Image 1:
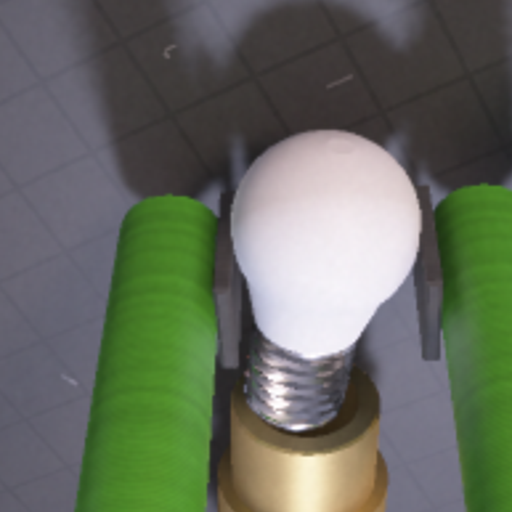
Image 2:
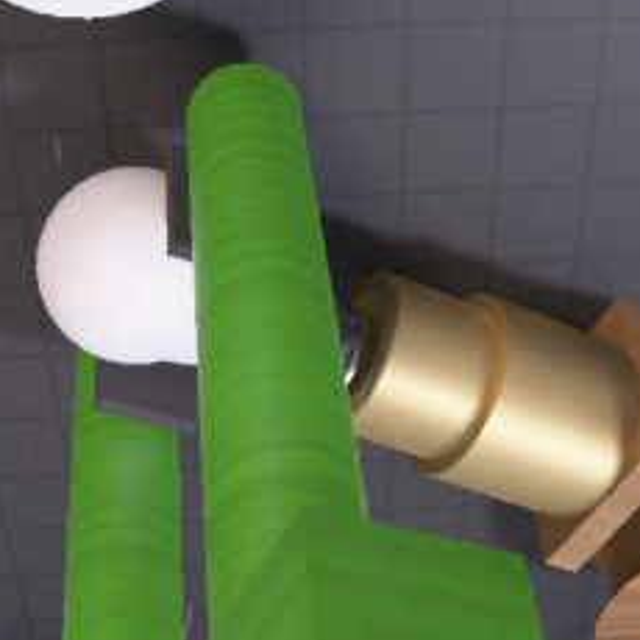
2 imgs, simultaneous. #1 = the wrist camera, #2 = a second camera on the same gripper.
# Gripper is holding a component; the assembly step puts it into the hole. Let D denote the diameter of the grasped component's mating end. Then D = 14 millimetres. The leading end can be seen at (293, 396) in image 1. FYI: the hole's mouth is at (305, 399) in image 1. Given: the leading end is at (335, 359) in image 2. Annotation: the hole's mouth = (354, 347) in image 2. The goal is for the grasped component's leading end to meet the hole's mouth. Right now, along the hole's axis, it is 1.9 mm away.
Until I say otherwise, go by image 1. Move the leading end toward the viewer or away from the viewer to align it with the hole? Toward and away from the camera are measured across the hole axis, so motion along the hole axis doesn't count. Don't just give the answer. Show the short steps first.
Image 1: leading end at (293, 396), hole at (305, 399)
Image 2: leading end at (335, 359), hole at (354, 347)
Let g be the gap along the axis, d the offset away from image 1's camera, and s the offset to the right in image 1
s ≈ -1.7 mm
In image 1 it looks 0.4 mm out along the axis: 0.73 g + 0.69 d = 0.4
In image 2 it looks 2.2 mm across the axis (down is positive): -0.61 d - 0.79 s = 2.2
Solving: g = 1.9 mm, d = -1.4 mm
=> Away
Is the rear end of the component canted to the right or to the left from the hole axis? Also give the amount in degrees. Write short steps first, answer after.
Leading end at (293, 396)
30 mm back along its center line: (327, 218)
If it were straight, that would be at (298, 215)
The difference has a component of 28.7 px to the right
At about 8.25 px/mm, that's 28.7 / 8.25 = 3.5 mm
Its rear end leans asin(3.5 / 30) = 7° that way, so its leading end points to the left
=> 7° right
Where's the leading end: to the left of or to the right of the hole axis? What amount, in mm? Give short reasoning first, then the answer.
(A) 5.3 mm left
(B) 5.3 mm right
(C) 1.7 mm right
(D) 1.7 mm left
Leading end at (293, 396), hole at (305, 399)
Gap along the axis ≈ 1.9 mm
Pushed straight in, it lands at (293, 405)
Its miss has a component of 12.6 px to the left
Scale that way ≈ 7.29 px/mm
Offset = 12.6 / 7.29 = 1.7 mm
=> D
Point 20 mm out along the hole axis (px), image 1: (310, 285)
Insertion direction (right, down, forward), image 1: [-0.04, 0.79, 0.61]
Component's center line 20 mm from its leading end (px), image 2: (199, 295)
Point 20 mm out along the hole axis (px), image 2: (210, 295)
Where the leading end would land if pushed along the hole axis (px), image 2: (348, 363)
